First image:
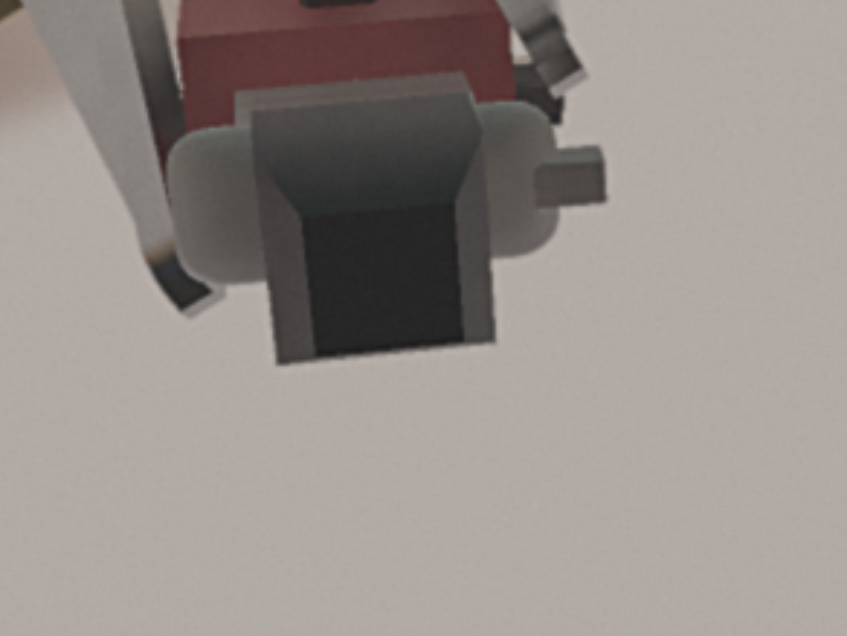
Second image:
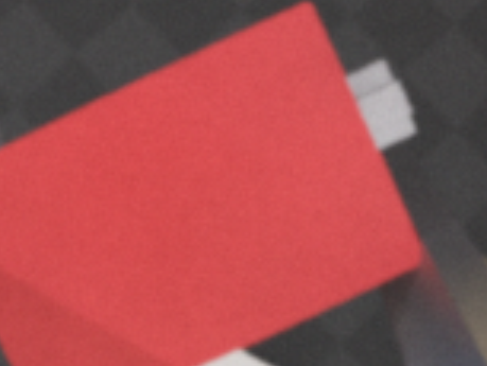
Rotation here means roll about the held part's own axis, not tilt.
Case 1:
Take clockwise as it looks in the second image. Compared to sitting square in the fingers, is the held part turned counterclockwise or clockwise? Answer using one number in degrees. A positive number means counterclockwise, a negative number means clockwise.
27
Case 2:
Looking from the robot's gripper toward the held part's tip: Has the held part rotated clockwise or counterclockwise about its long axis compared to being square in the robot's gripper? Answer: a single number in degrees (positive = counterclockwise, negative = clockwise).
27
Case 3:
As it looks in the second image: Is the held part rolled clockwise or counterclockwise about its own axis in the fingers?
counterclockwise
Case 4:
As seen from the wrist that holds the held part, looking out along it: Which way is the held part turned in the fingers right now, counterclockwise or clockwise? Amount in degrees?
27° counterclockwise
